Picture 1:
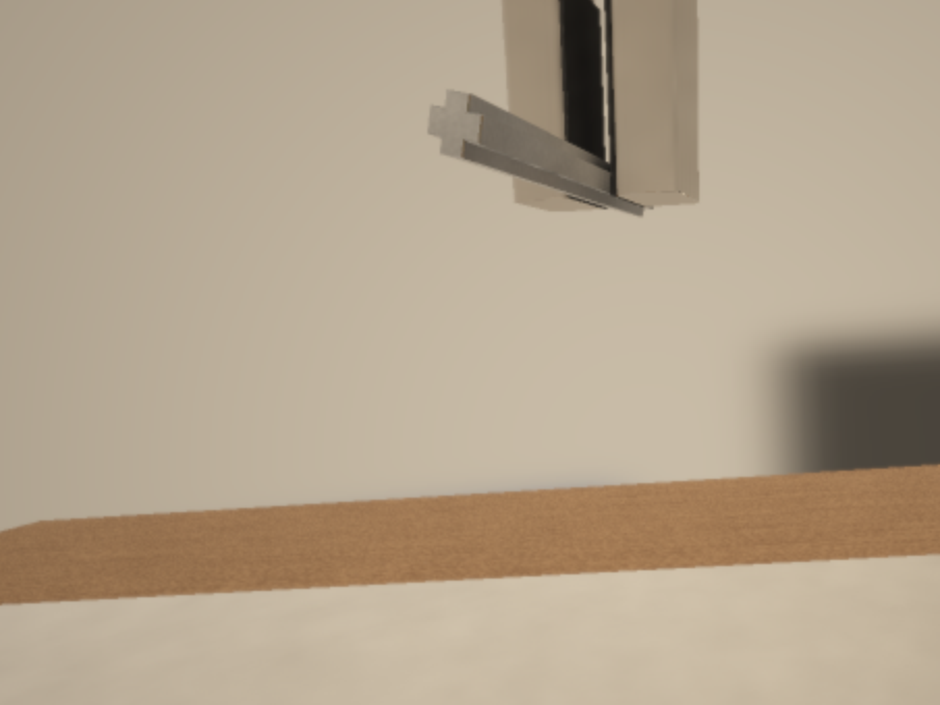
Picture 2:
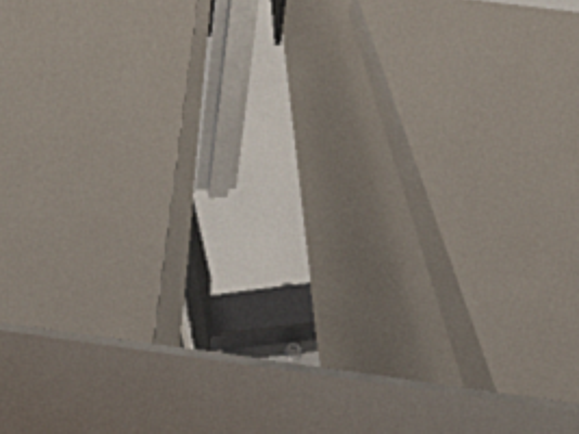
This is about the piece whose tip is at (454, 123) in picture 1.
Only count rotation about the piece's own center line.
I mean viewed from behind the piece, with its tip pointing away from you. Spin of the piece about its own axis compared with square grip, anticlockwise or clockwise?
anticlockwise
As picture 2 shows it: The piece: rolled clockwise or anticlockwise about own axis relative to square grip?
anticlockwise
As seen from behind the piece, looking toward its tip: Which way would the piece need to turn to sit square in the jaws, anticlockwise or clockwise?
clockwise
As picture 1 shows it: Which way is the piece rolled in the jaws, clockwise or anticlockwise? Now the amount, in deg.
14° clockwise
